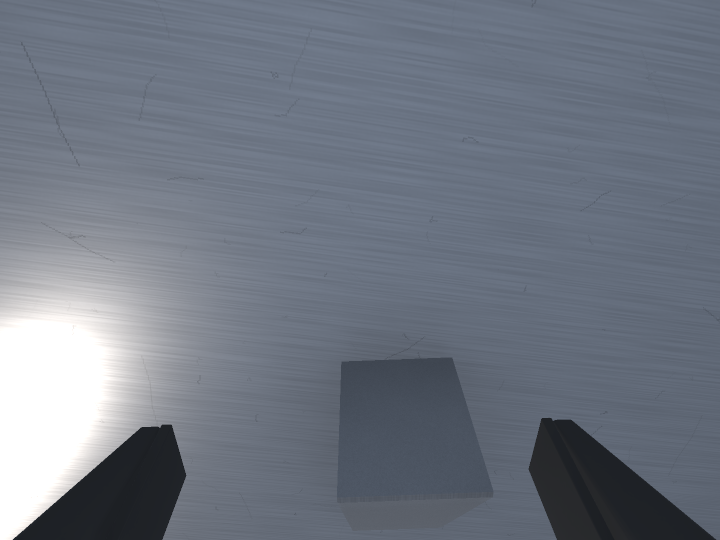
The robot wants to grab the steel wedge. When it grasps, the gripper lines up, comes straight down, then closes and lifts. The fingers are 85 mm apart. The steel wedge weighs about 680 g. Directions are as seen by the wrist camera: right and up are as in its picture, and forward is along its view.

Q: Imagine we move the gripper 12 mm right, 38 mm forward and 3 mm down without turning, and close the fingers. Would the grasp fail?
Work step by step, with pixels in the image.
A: Open fingertips: (263, 412) and (524, 408)
Their height above the table: 10 mm
Way in: clear.
The fingers overlap it by 38 mm from their tips.
Width at the pads: 37 mm
Once gripped, the pads press on it head-on.
Weight: about 680 g
Center of mass: (400, 465), 19 mm horizontally from the middle of where it's gripped
The pads can hold that.
Answer: No.

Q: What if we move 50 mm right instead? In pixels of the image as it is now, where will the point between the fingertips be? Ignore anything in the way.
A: (565, 446)

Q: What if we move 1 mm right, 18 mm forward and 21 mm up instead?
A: (361, 346)

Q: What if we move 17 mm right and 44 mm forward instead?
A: (407, 395)

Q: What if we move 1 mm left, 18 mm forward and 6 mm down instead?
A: (353, 443)

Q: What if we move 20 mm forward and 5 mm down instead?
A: (358, 437)
